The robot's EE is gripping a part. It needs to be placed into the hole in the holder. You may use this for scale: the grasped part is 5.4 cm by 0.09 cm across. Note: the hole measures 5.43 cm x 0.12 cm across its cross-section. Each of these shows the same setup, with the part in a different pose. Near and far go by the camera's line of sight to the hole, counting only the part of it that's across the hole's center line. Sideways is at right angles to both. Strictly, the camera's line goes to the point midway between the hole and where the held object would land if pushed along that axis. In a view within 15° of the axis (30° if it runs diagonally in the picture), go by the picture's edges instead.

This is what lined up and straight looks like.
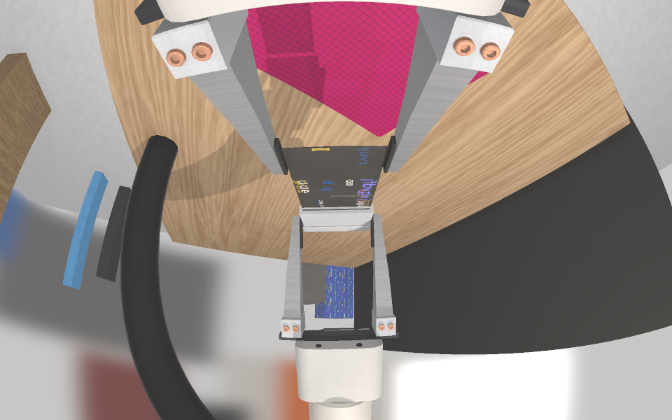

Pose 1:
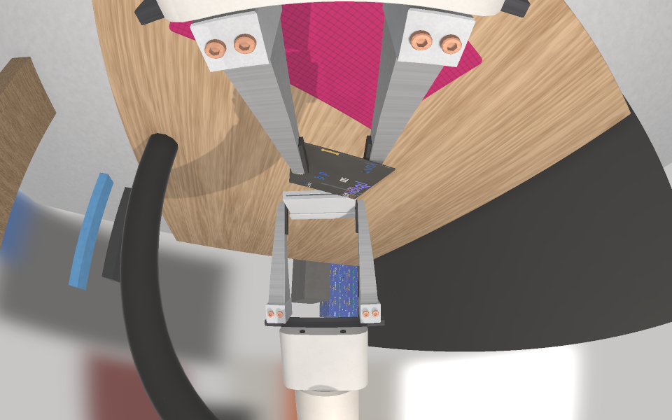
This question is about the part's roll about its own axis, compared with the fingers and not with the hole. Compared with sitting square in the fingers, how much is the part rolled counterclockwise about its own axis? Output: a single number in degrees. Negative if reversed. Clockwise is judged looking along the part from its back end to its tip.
-14
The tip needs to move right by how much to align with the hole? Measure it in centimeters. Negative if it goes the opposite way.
-0.33
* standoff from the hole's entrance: 0.68 cm

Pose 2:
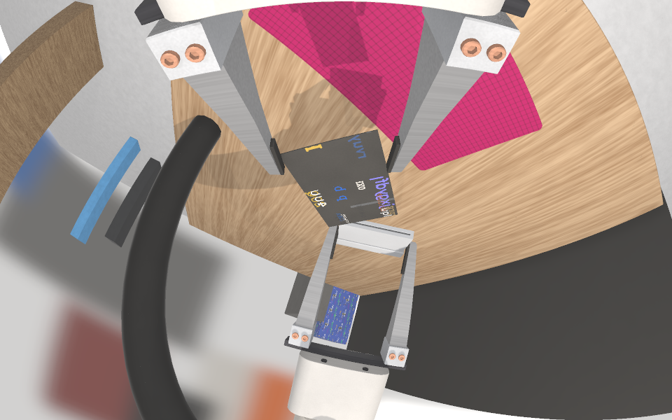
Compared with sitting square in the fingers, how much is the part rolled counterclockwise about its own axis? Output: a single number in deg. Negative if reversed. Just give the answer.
1
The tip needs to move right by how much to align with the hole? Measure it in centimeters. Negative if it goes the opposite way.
1.24
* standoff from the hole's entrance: 0.86 cm

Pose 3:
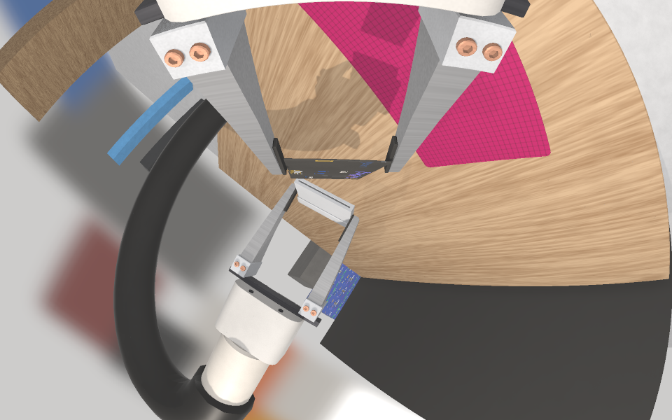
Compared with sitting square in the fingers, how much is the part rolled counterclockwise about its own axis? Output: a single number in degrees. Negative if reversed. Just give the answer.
-1
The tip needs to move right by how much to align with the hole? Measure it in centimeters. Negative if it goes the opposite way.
-0.23
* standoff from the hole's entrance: 3.18 cm

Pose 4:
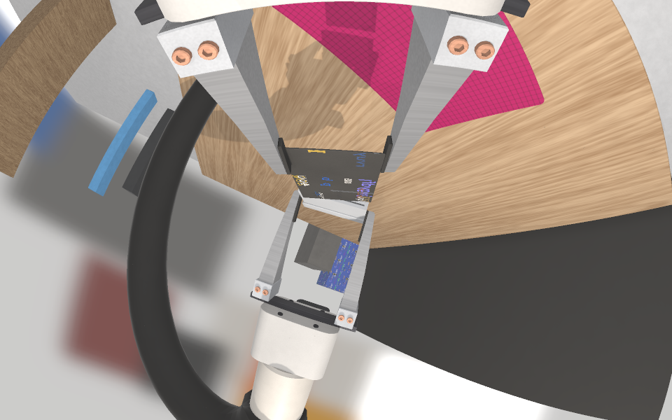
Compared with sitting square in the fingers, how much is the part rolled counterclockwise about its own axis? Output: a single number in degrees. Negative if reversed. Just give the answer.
-6
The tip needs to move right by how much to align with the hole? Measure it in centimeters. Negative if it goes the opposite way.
-0.29
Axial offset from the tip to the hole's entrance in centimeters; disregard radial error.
Unclear from this far: about 0.00 to 1.90 cm. A closer look would help.

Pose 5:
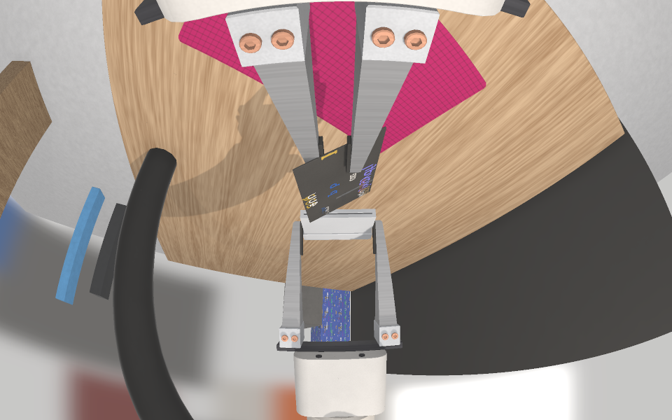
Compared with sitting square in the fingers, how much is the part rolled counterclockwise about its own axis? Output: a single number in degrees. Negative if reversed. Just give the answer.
28
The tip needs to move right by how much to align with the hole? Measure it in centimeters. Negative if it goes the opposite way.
-0.16
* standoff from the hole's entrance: 0.39 cm

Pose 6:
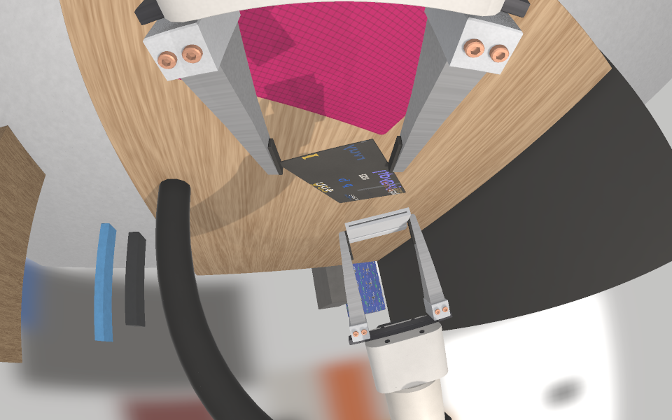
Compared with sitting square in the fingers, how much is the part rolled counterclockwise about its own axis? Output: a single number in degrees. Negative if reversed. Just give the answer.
1
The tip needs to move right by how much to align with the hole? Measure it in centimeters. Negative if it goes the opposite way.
0.72
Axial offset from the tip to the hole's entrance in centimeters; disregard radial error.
Unclear from this far: about 2.00 to 4.60 cm. A closer look would help.

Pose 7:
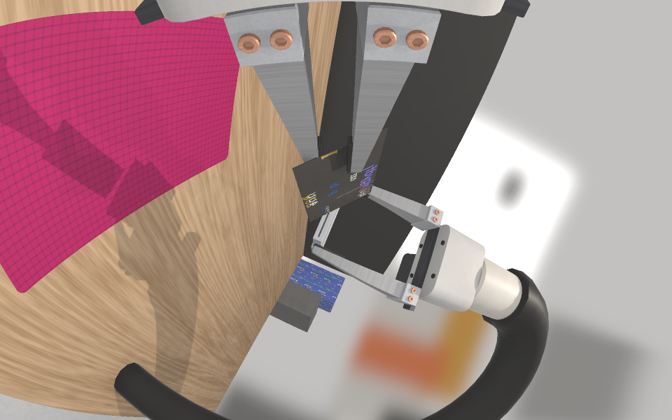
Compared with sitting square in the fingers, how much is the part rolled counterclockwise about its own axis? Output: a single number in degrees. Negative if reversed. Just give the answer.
26
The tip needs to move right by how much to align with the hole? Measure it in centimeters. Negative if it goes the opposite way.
-0.73
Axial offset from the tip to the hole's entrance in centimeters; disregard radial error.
Unclear from this far: about 0.00 to 1.60 cm. A closer look would help.
